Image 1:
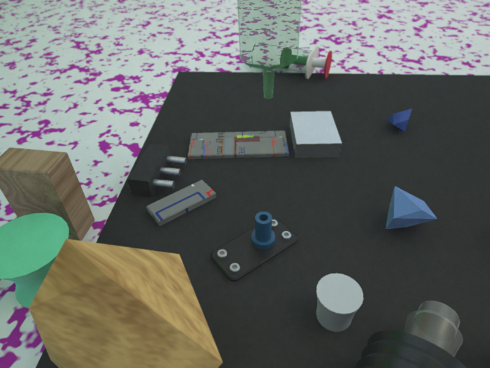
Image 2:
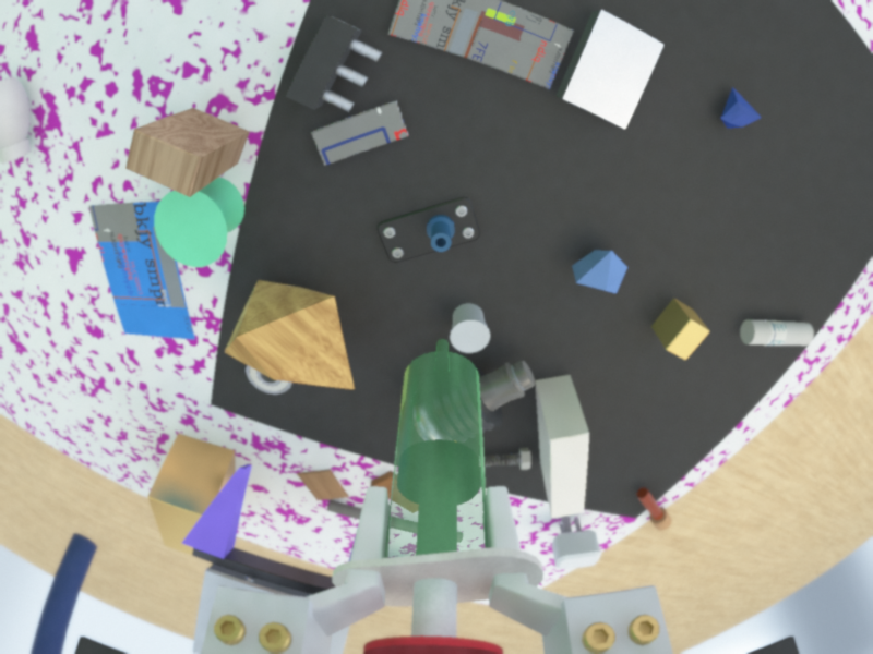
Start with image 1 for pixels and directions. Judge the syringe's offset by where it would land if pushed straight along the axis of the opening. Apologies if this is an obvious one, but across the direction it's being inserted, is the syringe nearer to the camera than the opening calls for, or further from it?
nearer
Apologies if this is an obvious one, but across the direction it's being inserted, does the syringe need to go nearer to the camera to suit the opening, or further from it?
further
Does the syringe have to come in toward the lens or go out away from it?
out
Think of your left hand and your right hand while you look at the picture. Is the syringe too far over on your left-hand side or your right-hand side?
It's too far over on the right-hand side.
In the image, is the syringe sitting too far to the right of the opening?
Yes
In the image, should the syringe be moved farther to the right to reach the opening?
No
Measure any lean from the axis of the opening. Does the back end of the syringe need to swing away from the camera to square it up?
Yes
